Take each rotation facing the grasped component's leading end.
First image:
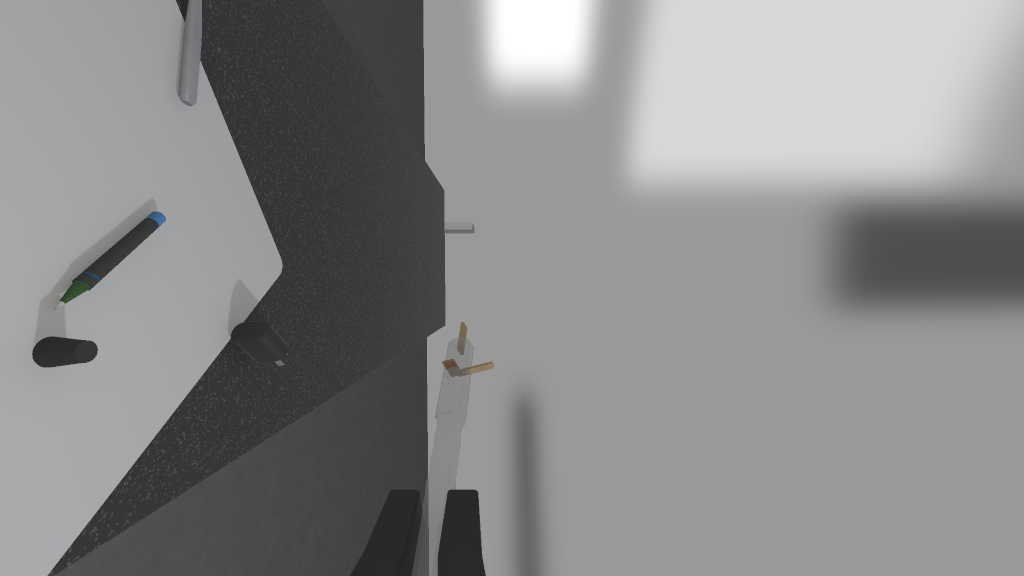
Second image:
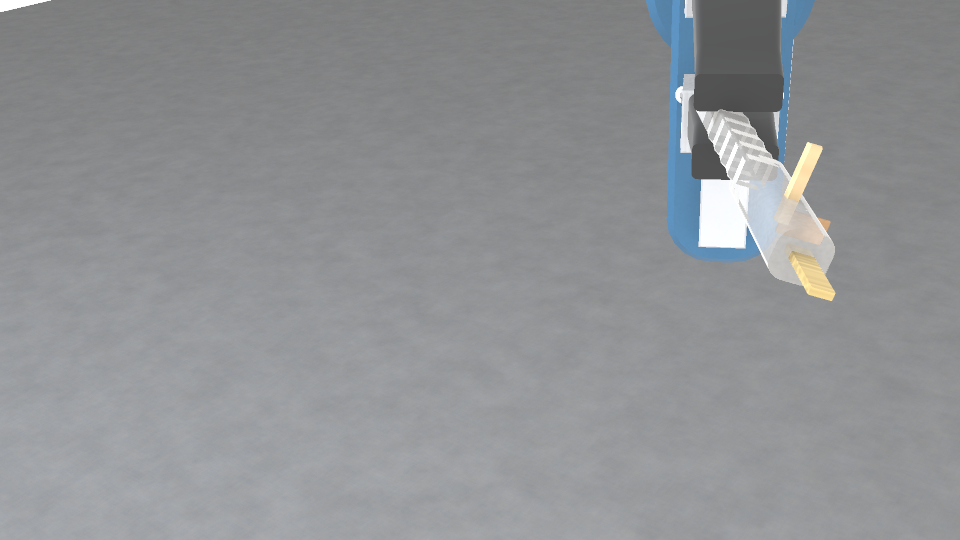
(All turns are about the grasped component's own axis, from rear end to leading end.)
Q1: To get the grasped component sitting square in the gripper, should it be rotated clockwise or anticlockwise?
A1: Anticlockwise
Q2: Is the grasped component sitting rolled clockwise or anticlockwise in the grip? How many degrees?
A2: 19.2° clockwise
